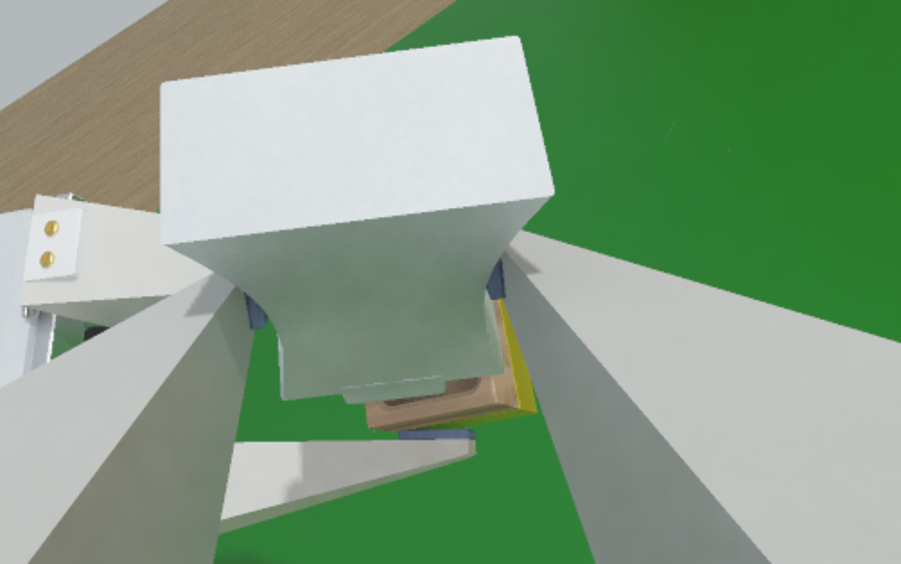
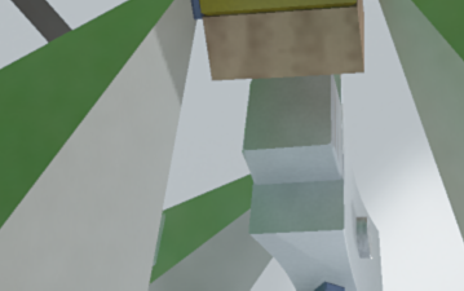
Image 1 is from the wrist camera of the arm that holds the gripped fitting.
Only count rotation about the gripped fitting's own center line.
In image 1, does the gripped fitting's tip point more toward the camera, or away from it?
Away
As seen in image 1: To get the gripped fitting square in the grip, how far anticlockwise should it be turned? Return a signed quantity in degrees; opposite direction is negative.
0.0
